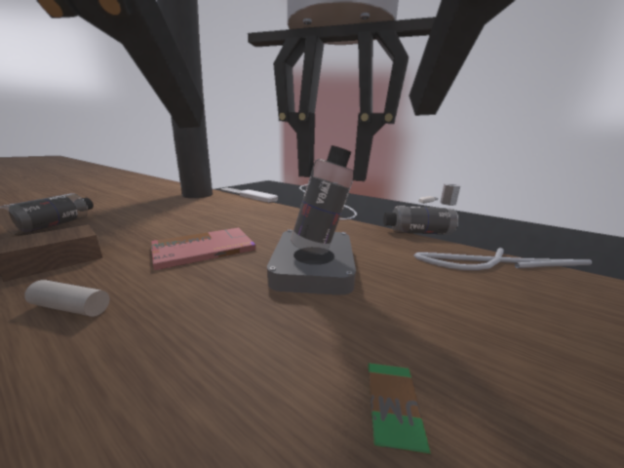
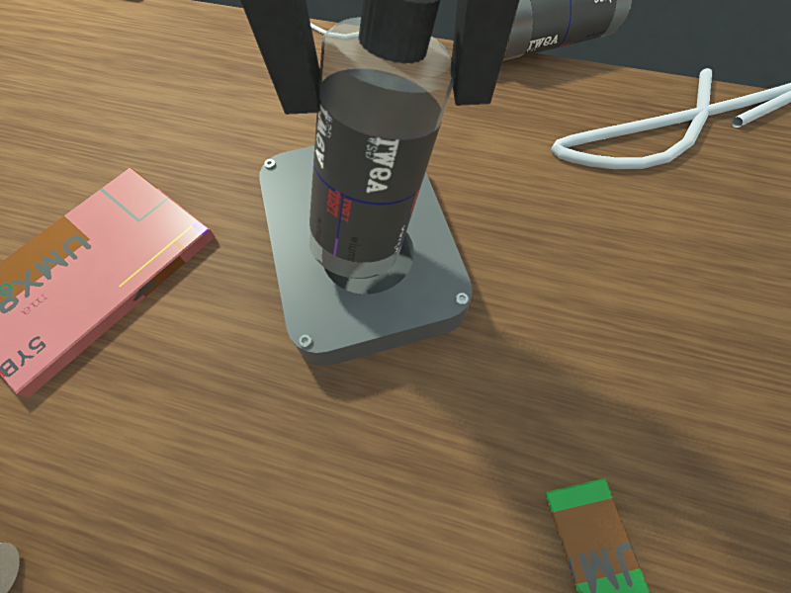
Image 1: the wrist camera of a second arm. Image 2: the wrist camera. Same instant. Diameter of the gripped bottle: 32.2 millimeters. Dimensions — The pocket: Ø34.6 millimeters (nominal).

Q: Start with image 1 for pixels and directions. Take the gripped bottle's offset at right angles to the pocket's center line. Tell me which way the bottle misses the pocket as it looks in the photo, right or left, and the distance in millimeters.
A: Left, 4.8 millimeters
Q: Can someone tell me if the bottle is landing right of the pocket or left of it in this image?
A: It's landing left of it.
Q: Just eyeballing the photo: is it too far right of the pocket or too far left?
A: It's too far left.
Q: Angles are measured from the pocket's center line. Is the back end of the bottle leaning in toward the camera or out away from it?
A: away
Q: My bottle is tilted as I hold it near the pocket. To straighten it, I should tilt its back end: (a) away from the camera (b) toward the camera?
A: b
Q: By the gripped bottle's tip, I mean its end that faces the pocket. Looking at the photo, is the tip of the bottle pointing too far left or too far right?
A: It's pointing too far left.
